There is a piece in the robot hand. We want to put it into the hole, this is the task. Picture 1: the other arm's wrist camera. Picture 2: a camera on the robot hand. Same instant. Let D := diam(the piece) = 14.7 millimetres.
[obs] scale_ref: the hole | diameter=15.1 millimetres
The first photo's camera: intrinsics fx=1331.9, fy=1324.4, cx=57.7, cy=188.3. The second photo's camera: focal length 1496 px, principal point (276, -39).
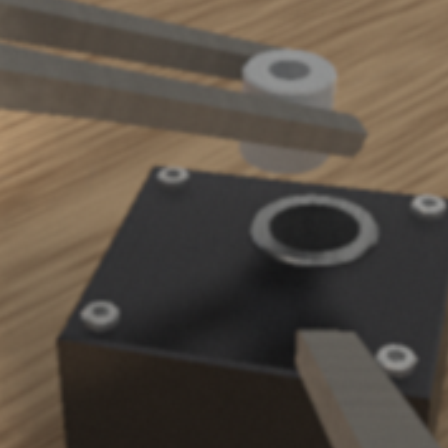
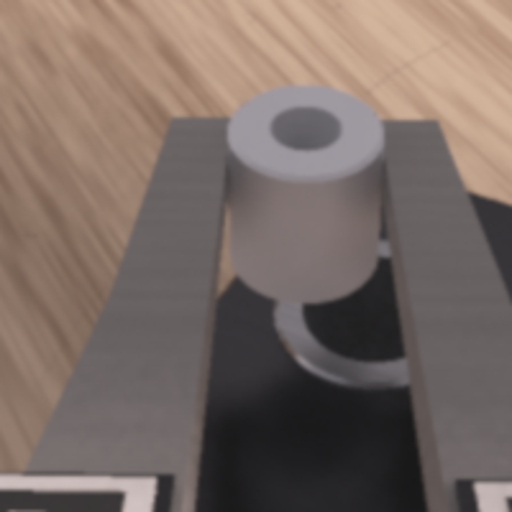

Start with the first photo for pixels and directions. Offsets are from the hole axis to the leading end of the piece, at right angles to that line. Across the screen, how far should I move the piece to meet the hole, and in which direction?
5.2 mm to the right
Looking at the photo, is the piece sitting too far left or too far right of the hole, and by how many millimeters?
Too far left, 5.2 mm
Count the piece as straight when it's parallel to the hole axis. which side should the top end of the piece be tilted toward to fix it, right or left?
left
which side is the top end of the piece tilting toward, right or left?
right
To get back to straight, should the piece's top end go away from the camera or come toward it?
Away
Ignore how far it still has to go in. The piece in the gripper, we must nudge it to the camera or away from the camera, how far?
To the camera, 5.6 mm.
